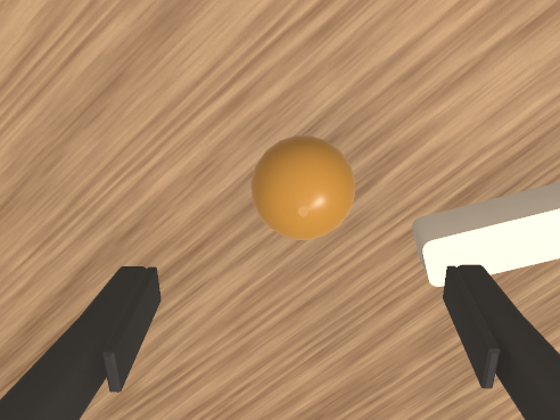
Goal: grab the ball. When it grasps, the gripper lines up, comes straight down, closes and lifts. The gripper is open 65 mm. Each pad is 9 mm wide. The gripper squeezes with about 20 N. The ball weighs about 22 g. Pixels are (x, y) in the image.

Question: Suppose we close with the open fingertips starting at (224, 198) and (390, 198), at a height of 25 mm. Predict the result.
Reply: It's held firmly, and lifts cleanly.
